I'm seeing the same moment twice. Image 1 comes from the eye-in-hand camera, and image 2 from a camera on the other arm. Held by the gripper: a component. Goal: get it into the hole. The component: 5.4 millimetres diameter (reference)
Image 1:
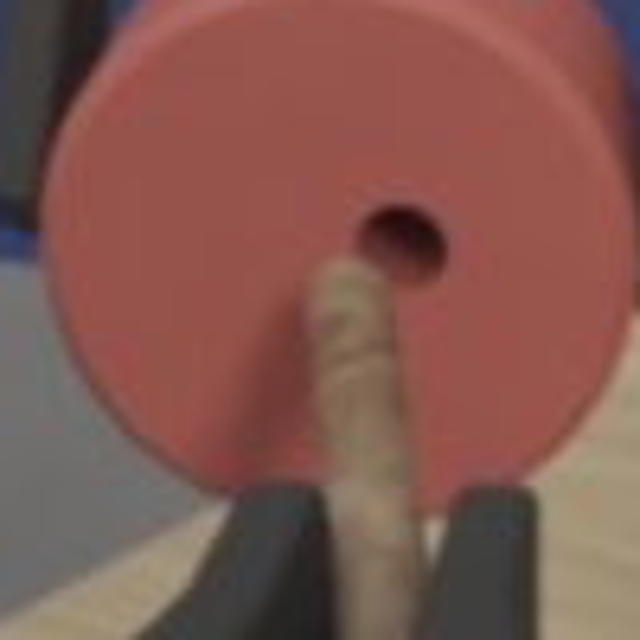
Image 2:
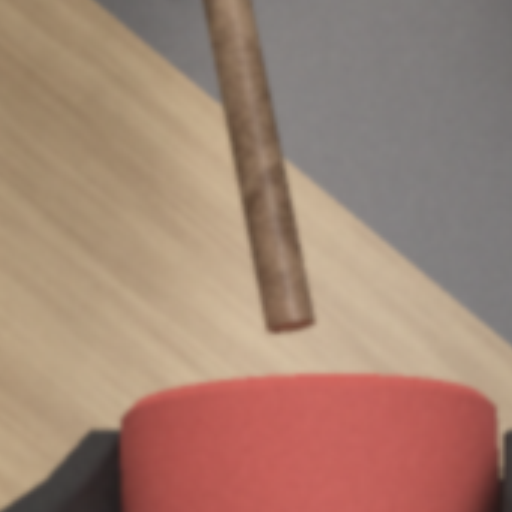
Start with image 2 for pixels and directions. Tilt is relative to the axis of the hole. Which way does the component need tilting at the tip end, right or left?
Left

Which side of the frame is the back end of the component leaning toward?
Left

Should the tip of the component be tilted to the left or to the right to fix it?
The tip should be tilted to the left.

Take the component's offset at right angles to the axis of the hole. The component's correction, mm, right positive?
-2 mm
